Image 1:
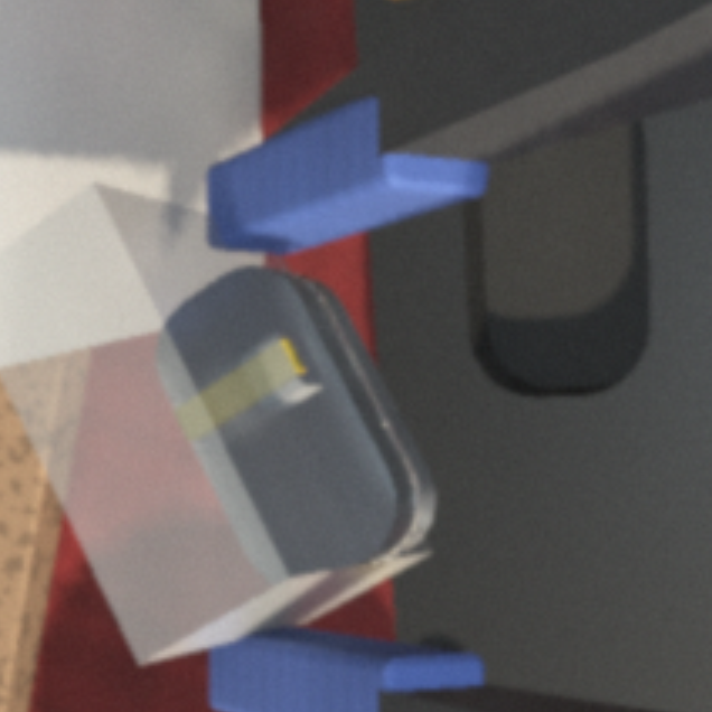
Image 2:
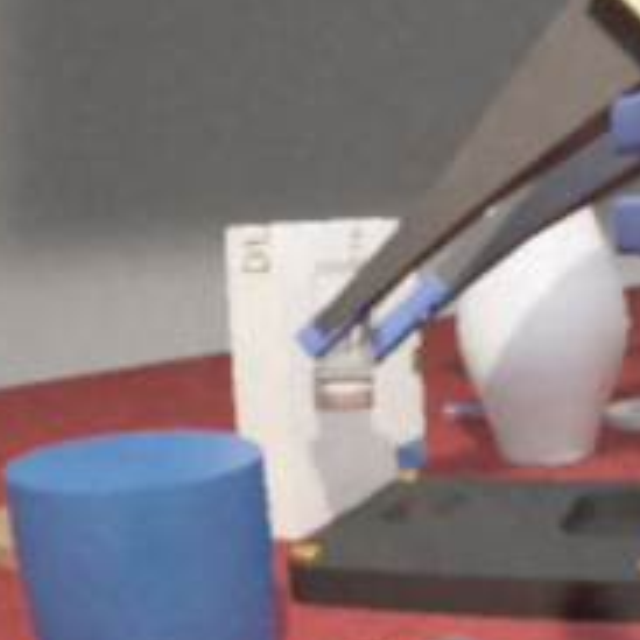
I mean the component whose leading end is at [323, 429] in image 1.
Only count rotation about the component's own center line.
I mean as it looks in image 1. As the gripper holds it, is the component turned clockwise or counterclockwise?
counterclockwise
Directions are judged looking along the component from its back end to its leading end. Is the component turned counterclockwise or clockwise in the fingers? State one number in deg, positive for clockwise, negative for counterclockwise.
-28.1
